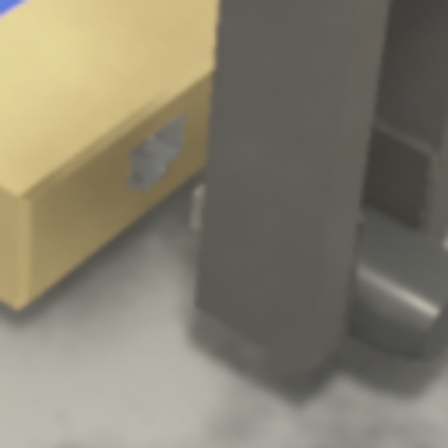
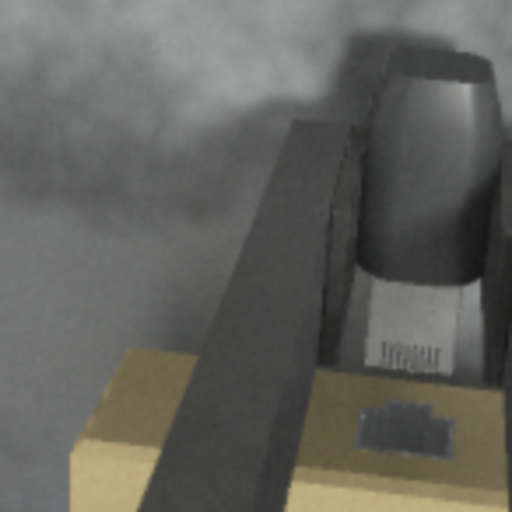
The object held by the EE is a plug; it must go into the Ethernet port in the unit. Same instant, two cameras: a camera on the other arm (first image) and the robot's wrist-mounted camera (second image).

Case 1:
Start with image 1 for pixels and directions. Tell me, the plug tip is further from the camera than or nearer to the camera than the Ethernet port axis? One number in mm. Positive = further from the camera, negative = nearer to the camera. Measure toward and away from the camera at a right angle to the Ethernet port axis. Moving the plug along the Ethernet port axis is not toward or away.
1.7
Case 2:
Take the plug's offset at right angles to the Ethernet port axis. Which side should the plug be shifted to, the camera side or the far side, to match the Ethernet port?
The camera side, 1.7 mm.
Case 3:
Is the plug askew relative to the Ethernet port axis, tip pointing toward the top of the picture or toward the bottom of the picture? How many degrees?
0 degrees
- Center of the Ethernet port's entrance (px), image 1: (156, 151)
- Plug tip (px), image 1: (214, 190)
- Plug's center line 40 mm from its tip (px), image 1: (437, 313)
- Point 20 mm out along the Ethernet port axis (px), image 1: (261, 209)
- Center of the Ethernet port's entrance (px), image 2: (405, 433)
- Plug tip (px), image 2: (409, 355)
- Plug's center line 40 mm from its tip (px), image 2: (439, 81)
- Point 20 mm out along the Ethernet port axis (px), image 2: (419, 305)
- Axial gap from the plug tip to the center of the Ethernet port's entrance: 10.9 mm
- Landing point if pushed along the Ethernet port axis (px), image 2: (402, 423)
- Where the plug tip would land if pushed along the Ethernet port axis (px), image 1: (158, 159)
